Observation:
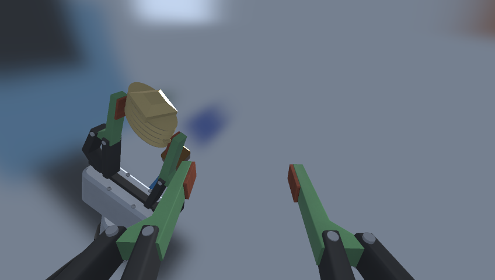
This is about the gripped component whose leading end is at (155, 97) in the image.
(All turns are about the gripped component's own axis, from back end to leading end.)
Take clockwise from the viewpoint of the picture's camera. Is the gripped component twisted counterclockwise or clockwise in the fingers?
clockwise
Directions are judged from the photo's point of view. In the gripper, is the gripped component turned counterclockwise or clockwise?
clockwise
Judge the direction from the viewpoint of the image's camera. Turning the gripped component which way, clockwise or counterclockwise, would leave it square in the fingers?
counterclockwise
